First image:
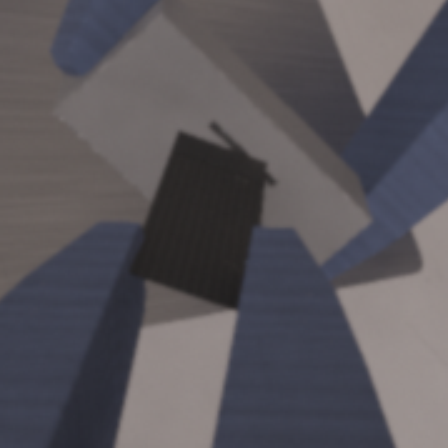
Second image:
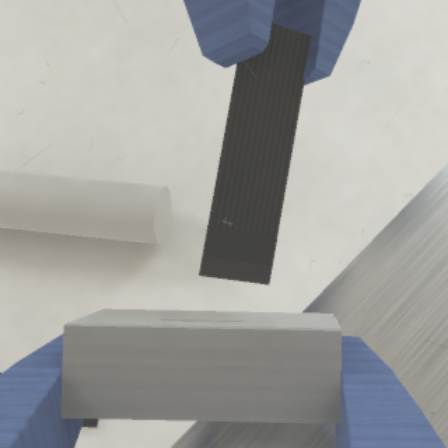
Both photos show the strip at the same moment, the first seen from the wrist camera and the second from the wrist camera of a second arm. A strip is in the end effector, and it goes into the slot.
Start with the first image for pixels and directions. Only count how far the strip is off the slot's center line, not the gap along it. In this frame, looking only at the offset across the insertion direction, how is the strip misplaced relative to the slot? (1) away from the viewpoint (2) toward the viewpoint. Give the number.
2

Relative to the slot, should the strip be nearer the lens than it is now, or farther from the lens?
Farther

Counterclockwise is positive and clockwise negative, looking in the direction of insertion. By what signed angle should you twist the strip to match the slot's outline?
-27°

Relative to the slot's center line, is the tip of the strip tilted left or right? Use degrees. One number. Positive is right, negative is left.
+5

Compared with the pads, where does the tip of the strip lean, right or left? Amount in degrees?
Left, 3°

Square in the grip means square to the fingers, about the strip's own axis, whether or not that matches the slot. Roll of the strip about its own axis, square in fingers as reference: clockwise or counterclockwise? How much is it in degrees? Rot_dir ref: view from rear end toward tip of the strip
Clockwise, 20°

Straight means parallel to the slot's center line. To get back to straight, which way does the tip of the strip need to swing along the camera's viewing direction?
Toward the camera

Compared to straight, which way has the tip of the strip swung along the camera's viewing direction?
Away from the camera
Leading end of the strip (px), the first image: x=222, y=148
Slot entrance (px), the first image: x=243, y=154
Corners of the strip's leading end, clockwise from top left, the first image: x=178, y=129, x=267, y=162, x=266, y=165, x=177, y=133
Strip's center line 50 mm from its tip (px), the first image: x=192, y=281
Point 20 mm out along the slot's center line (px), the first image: x=249, y=210
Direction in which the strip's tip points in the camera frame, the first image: [-0.04, -0.17, 0.99]
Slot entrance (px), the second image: x=203, y=320
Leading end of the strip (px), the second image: x=234, y=280
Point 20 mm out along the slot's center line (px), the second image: x=205, y=222
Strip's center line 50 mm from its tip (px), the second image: x=277, y=40
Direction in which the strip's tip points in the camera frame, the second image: [-0.17, 0.98, -0.04]
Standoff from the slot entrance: 8.4 mm
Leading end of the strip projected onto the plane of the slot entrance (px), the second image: x=233, y=321
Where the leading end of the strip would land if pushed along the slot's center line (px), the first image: x=221, y=127

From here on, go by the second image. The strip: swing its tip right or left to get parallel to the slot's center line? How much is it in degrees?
Right, 9°

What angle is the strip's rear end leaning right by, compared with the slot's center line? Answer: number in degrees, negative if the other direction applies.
+9

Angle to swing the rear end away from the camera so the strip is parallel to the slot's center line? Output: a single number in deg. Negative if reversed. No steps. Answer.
+1
